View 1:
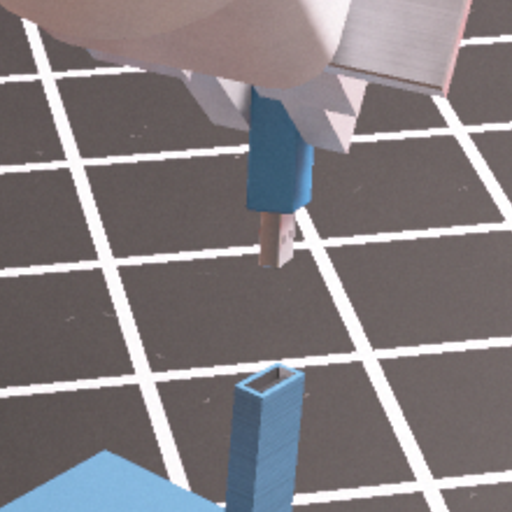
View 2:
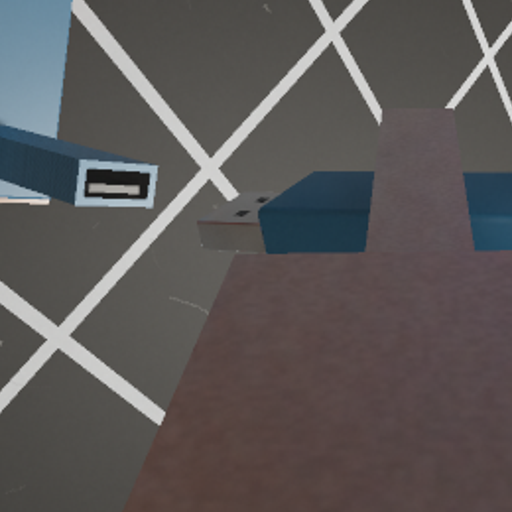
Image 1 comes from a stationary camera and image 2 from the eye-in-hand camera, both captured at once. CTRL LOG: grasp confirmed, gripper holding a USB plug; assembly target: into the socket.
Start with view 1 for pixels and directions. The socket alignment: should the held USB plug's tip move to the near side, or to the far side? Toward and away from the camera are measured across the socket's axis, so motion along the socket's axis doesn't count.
Far side
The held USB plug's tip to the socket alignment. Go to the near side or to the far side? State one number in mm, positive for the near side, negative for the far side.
-1.6
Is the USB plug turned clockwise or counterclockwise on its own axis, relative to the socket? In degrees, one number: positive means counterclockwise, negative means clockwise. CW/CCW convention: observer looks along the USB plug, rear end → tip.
22
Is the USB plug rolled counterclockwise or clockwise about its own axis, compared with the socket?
Counterclockwise
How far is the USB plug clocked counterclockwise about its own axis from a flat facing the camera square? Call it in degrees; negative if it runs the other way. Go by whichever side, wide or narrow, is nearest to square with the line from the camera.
-14
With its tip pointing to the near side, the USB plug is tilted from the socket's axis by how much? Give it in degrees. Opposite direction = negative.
15
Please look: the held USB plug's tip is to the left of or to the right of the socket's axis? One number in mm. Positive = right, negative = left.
-1.0
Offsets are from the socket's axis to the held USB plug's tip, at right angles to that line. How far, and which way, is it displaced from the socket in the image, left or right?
1.0 mm left
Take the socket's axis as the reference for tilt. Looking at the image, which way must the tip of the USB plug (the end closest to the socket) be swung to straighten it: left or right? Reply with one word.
left
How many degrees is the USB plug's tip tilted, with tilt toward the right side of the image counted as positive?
2°
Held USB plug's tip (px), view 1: (275, 262)
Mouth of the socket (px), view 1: (270, 379)
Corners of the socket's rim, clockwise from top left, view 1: (243, 385), (278, 365), (296, 373), (261, 393)
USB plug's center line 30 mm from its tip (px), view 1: (282, 121)
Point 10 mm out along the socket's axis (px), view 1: (273, 338)
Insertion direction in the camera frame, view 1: [-0.06, 0.88, 0.48]
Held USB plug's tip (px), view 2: (223, 219)
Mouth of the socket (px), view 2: (118, 184)
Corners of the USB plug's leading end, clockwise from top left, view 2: (194, 221), (243, 191), (249, 218), (202, 250)
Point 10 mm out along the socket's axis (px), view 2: (154, 195)
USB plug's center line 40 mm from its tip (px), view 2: (479, 228)
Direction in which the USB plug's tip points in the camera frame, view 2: [-0.91, -0.04, 0.41]
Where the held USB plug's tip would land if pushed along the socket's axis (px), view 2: (108, 184)
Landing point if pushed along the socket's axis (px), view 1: (265, 382)
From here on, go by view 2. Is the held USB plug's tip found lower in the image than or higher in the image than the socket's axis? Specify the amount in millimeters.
Lower, 0.5 mm
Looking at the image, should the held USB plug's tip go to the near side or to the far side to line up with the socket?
Far side
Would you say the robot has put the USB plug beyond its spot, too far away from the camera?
No
